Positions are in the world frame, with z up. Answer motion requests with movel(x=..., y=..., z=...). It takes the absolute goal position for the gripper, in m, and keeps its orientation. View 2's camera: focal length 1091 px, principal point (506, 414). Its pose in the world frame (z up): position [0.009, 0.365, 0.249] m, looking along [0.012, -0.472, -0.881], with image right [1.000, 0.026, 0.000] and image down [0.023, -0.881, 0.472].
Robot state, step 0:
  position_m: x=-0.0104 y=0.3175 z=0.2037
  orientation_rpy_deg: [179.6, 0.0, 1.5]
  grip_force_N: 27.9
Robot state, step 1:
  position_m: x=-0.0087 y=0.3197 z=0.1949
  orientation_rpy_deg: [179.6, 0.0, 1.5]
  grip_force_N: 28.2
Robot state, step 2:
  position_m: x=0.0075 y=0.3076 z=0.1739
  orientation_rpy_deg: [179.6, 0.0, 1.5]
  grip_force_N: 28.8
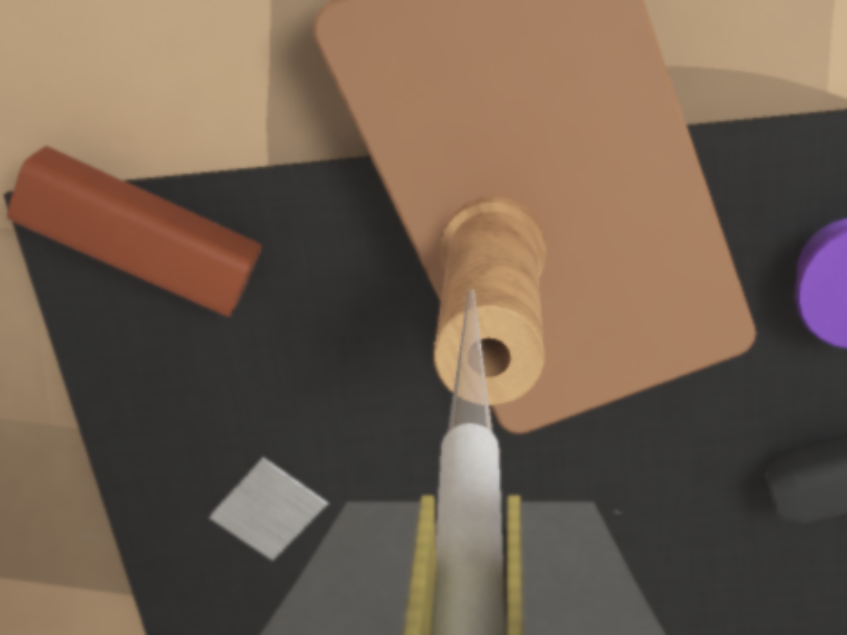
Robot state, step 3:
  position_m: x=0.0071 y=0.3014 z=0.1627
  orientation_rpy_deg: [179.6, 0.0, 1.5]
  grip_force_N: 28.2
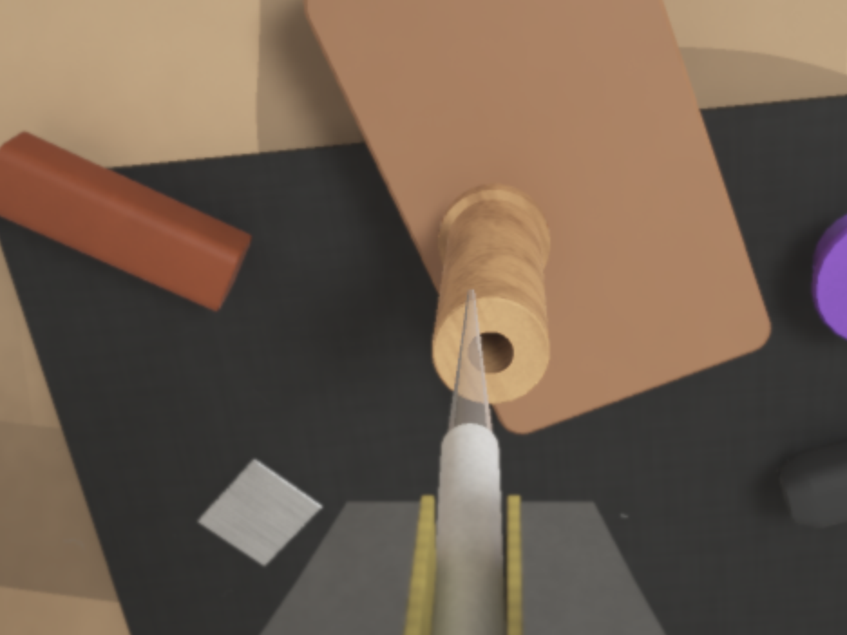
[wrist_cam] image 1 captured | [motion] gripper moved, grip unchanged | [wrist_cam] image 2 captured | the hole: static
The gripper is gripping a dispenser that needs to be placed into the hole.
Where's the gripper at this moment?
x=0.0071 y=0.3014 z=0.1627
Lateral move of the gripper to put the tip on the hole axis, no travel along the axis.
movel(x=0.0105, y=0.2905, z=0.1627)
